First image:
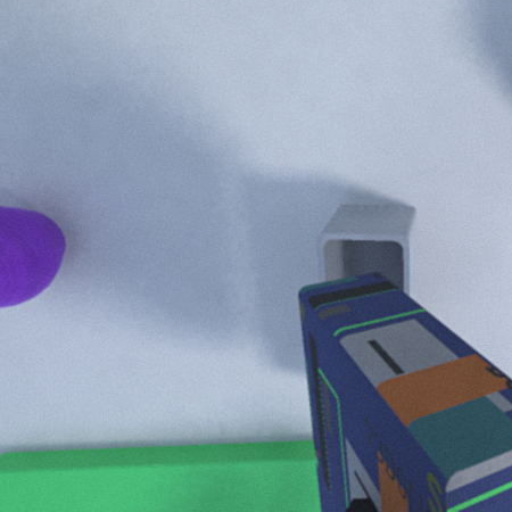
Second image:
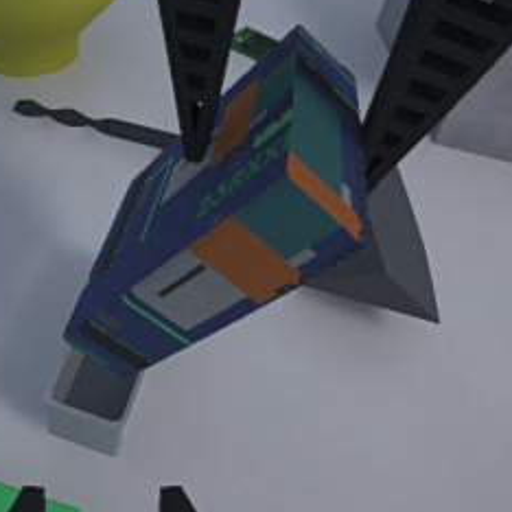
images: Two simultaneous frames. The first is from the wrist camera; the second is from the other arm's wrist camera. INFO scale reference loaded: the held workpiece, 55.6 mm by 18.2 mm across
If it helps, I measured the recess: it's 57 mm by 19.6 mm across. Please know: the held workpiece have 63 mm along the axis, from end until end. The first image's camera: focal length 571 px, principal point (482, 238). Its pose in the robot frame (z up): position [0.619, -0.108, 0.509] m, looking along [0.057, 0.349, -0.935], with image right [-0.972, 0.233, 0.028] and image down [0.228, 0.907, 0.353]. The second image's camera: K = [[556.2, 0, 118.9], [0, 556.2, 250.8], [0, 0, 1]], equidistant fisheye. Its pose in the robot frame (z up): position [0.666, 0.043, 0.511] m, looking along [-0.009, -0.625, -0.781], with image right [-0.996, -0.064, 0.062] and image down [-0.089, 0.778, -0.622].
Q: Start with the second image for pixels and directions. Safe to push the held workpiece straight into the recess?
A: Not yet. Tilt the held workpiece's back end 30 deg left and 2 deg to the far side, pivoting on its leading end. Shift the held workpiece 0.9 mm left and 0.9 mm to the near side. Then guide it straight in.
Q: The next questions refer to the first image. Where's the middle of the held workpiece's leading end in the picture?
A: (351, 396)
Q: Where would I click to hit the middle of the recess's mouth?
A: (366, 342)
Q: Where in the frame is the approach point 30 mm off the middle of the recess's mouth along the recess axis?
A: (343, 416)
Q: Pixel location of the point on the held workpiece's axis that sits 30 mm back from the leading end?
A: (407, 477)
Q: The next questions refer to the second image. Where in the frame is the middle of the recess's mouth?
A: (120, 323)
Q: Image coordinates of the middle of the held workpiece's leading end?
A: (130, 268)
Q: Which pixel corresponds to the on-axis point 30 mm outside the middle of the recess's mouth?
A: (128, 257)
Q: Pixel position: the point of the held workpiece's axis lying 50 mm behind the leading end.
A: (278, 153)
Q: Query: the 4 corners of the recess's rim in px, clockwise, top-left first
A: (121, 240), (181, 258), (119, 424), (48, 398)
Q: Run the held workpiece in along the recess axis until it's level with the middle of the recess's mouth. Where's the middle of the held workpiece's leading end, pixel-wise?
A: (123, 321)
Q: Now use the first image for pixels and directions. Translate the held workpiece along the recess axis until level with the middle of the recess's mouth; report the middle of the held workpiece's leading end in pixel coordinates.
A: (369, 338)
